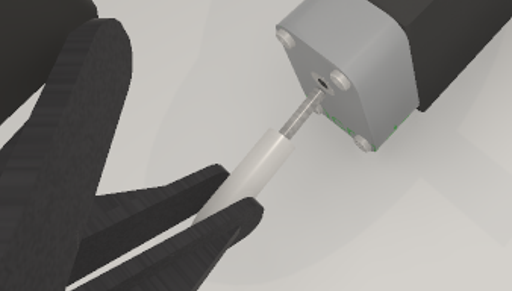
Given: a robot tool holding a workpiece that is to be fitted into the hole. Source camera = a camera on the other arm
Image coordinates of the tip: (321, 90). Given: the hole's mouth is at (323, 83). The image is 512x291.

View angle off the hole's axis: 76 degrees
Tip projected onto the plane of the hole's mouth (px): (327, 85)
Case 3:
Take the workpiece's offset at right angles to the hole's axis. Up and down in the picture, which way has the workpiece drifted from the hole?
Down
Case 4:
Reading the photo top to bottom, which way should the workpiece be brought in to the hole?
Toward the top
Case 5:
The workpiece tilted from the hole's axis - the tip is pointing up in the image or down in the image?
Up
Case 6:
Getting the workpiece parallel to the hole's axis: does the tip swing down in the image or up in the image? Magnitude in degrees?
6 degrees down
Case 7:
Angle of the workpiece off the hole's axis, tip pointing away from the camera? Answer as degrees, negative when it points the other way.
3
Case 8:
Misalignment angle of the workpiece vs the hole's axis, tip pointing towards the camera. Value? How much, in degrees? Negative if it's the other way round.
-3
